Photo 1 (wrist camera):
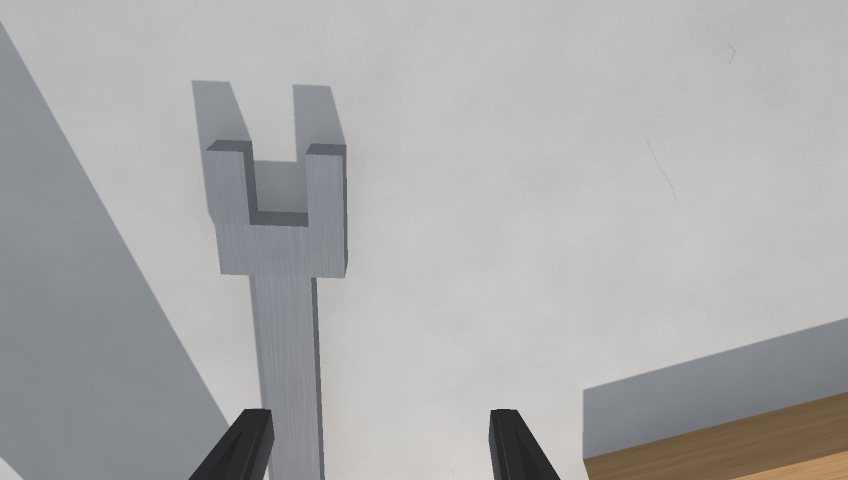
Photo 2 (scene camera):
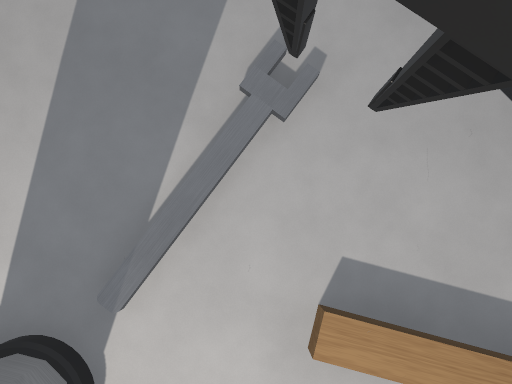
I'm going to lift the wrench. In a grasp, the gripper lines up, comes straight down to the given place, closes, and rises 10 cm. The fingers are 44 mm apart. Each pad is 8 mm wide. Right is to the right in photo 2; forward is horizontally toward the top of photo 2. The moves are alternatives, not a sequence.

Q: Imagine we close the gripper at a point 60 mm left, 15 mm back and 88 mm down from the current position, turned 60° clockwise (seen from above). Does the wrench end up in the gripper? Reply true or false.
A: false

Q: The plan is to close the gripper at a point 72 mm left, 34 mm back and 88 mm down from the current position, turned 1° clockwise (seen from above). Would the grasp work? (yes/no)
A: yes

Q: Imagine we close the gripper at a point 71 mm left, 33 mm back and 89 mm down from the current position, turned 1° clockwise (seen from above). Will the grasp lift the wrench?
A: Yes

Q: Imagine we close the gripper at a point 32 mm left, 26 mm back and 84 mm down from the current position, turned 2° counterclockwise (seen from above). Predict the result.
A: A finger hits the wrench on the way in.

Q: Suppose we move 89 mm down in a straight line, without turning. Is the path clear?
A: No.

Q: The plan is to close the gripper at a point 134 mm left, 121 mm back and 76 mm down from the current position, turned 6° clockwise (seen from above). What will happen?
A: The fingers miss it, and close on air.

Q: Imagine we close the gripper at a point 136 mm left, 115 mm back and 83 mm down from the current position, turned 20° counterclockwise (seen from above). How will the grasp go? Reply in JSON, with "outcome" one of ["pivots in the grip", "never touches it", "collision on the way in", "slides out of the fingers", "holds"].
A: {"outcome": "pivots in the grip"}

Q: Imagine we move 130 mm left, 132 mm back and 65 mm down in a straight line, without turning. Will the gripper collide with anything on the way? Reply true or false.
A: false
